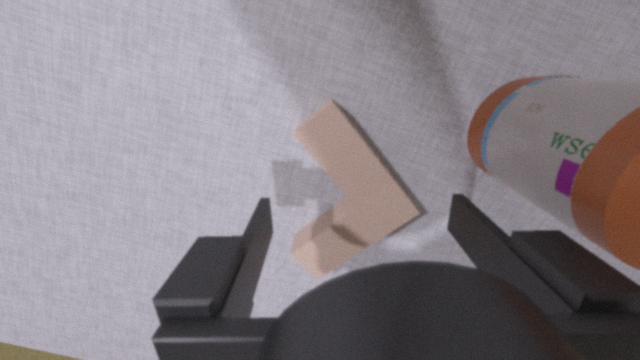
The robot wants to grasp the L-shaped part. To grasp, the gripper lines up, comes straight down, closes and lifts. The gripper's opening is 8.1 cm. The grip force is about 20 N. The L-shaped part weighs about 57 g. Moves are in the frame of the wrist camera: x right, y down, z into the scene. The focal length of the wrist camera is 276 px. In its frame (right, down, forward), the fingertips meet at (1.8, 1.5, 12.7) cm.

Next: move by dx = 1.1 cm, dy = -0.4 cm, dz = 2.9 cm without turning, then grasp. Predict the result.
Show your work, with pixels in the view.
Open fingertips: (300, 200) and (443, 197)
Their height above the table: 1.2 cm
Way in: clear.
The fingers overlap it by 0.9 cm from their tips.
Width at the pads: 4.4 cm
Once gripped, the pads press on it about 20° from head-on.
Weight: about 57 g
Center of mass: (348, 196), 1.5 cm horizontally from the middle of where it's gripped
The pads can hold that.
Answer: It's held firmly, and lifts cleanly.

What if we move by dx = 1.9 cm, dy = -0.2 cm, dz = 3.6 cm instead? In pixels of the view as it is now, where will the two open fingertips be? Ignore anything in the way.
(314, 203) and (452, 200)

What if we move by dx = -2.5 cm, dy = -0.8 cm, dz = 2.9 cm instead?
(236, 194) and (379, 191)

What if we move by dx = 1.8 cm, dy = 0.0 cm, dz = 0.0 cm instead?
(311, 214) and (488, 210)
